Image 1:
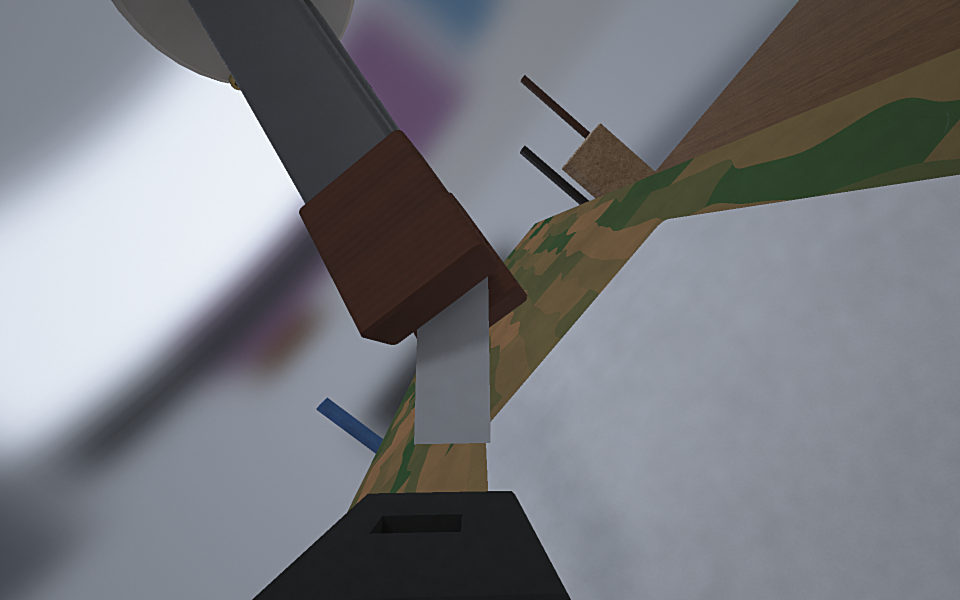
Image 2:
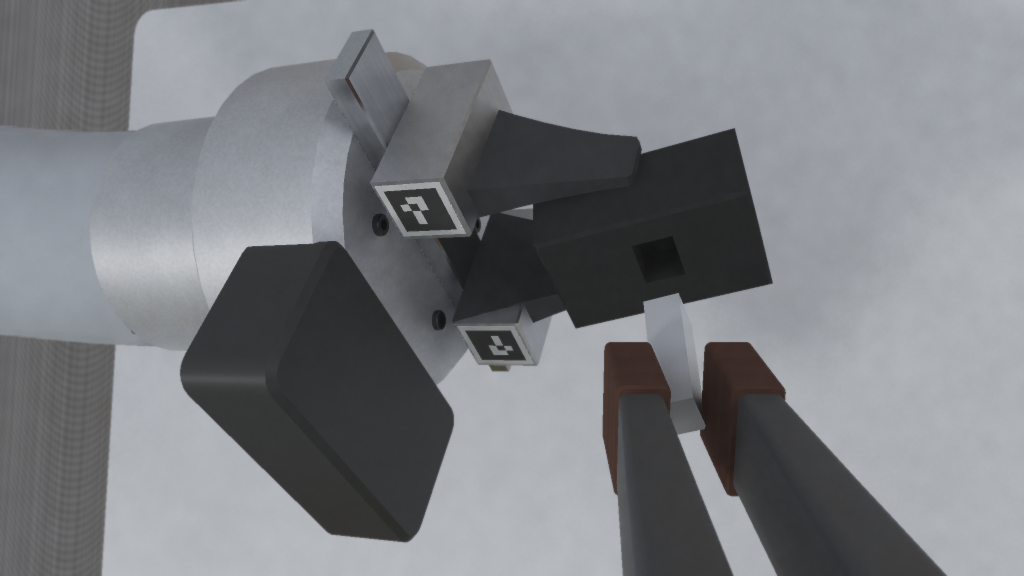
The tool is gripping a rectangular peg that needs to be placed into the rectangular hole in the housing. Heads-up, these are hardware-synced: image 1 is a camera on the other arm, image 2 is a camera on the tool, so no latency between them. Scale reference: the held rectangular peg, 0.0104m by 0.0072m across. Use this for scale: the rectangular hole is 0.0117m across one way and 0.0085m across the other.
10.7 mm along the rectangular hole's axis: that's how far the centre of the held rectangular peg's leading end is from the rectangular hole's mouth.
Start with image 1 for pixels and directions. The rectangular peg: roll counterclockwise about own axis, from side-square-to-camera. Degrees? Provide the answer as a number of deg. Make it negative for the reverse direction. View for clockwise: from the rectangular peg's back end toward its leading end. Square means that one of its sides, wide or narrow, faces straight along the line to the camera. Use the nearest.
0
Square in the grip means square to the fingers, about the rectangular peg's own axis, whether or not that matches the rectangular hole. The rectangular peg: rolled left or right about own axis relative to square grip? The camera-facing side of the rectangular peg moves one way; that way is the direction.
Right
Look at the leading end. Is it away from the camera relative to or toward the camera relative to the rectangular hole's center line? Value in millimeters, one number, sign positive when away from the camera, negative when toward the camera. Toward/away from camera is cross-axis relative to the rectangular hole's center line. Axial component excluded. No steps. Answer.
-1
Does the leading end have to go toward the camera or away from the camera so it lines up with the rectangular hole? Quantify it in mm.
Away, 1 mm
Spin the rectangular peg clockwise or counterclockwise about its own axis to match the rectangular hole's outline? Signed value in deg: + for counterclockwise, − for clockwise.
-2
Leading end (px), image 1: (452, 441)
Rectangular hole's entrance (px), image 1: (419, 523)
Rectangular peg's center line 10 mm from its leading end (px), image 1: (453, 370)
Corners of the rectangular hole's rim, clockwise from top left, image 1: (382, 515), (461, 514), (461, 531), (369, 533)
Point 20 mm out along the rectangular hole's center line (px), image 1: (422, 375)
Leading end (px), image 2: (667, 313)
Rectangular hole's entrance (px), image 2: (658, 260)
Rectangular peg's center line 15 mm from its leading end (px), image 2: (675, 372)
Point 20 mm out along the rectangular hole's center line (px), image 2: (668, 335)
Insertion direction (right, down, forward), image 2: [0.01, -0.73, 0.68]
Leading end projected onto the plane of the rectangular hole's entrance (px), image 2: (662, 275)
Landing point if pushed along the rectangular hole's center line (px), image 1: (452, 523)
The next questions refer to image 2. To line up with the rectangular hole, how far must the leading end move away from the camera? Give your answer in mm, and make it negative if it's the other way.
-5
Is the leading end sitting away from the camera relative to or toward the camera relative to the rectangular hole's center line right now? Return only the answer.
Away
